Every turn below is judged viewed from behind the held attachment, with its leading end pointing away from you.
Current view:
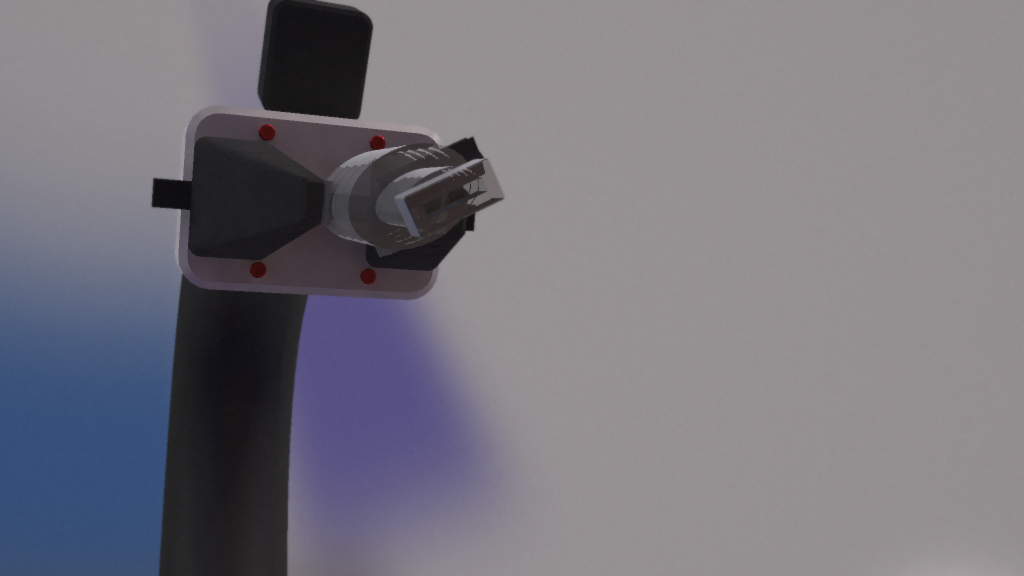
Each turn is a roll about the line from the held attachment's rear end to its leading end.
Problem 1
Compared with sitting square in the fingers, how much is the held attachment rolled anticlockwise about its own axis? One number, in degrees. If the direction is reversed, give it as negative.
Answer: -29.1
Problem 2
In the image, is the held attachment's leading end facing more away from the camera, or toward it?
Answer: Toward
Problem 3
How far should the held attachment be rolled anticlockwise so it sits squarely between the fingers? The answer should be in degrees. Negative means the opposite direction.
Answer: 29.1
